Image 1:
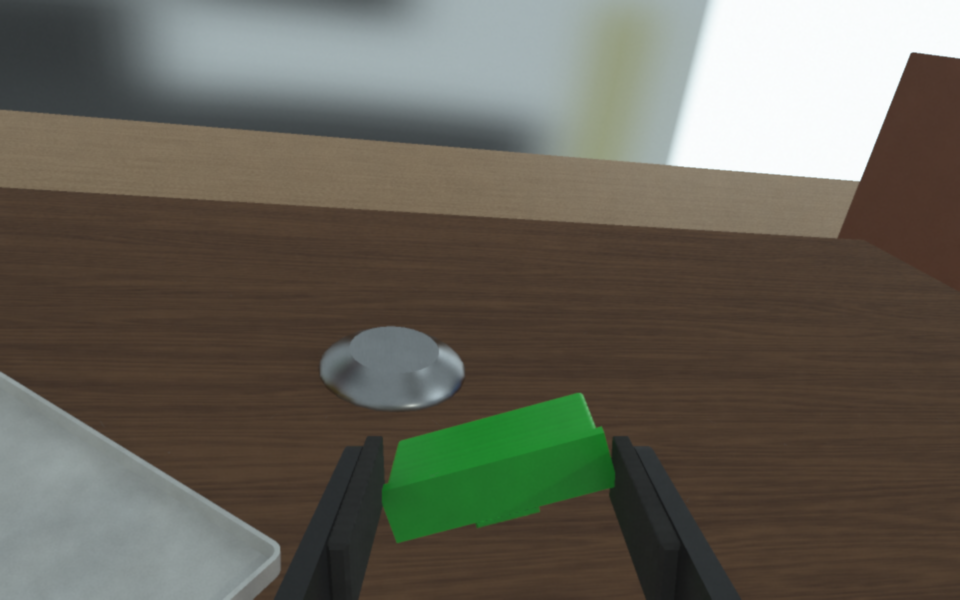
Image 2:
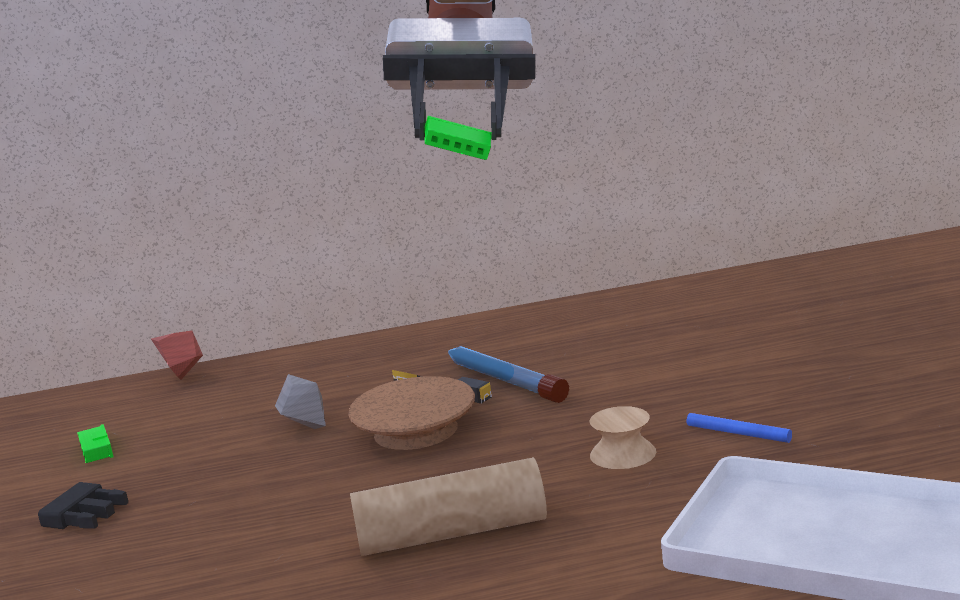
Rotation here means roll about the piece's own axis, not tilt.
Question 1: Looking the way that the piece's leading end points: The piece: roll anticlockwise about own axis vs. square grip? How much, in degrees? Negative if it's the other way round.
+16
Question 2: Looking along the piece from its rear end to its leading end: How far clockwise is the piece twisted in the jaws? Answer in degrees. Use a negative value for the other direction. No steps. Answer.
-16
